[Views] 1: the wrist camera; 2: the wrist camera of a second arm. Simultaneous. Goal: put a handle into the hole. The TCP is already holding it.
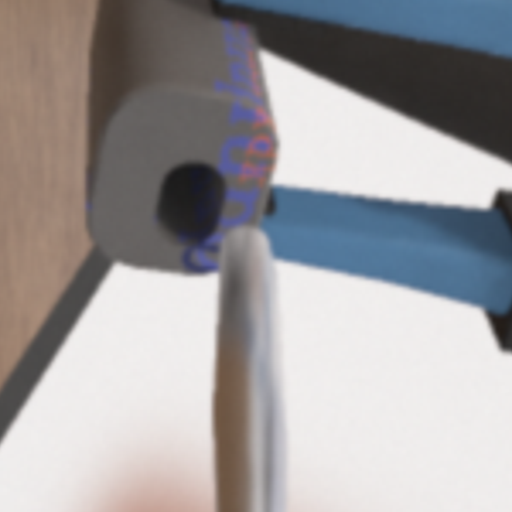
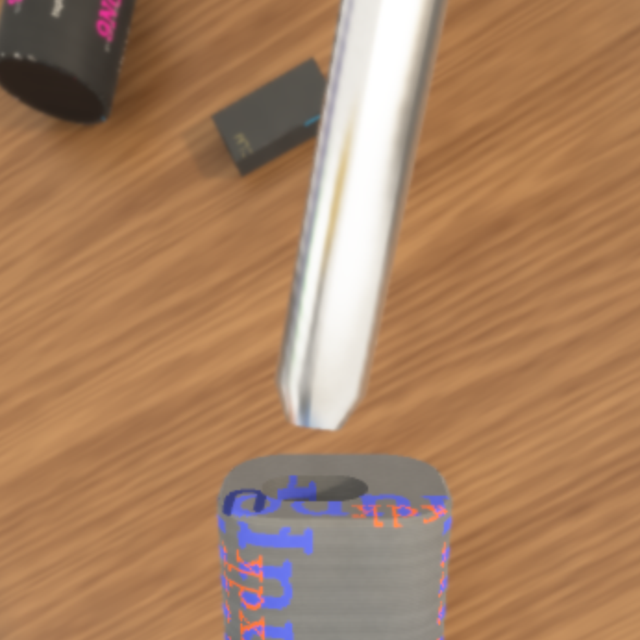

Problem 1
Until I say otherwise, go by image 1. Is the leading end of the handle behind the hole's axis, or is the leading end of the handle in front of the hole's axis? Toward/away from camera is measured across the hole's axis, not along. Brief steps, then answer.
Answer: Image 1: leading end at (249, 253), hole at (190, 204)
Image 2: leading end at (313, 424), hole at (314, 487)
Let g be the gap along the axis, d the offset away from image 1's camera, and s the offset to the right in image 1
s ≈ 6.7 mm
In image 1 it looks 6.7 mm out along the axis: 0.52 g + 0.85 d - 0.03 s = 6.7
In image 2 it looks 6.7 mm out along the axis: 0.93 g - 0.11 d - 0.35 s = 6.7
Solving: g = 10.0 mm, d = 2.0 mm
Answer: behind
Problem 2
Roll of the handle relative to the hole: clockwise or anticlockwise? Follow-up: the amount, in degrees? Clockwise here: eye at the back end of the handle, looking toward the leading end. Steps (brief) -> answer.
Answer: Across its leading end, its midline runs from (235, 257) to (263, 249)
Matched to the hole, that would run from (235, 250) to (263, 256)
So it's rolled about 28° anticlockwise
Answer: anticlockwise, 28°
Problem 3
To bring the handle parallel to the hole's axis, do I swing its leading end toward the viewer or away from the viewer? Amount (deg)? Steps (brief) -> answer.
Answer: If it were straight, the handle would be seen about 34° from end-on
It's seen about 21° from end-on
Its back end leans 34 - 21 = 13° toward the viewer, so its leading end points away from the viewer
Answer: toward, 13°
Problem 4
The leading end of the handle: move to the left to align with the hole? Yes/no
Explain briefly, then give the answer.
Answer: Leading end at (249, 253), hole at (190, 204)
Gap along the axis ≈ 9.9 mm
Pushed straight in, it lands at (242, 211)
Its miss has a component of 51.3 px to the right
Scale that way ≈ 7.66 px/mm
Offset = 51.3 / 7.66 = 6.7 mm
Answer: yes
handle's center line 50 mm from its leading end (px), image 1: (250, 448)
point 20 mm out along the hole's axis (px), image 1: (198, 292)
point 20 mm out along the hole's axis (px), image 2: (313, 318)
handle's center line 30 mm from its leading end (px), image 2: (371, 120)
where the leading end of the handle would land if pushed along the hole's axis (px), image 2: (313, 510)
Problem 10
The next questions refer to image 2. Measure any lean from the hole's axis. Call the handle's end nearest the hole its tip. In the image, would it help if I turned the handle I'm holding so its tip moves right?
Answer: Yes
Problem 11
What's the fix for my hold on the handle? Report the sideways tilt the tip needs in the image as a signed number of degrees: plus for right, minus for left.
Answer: 11°
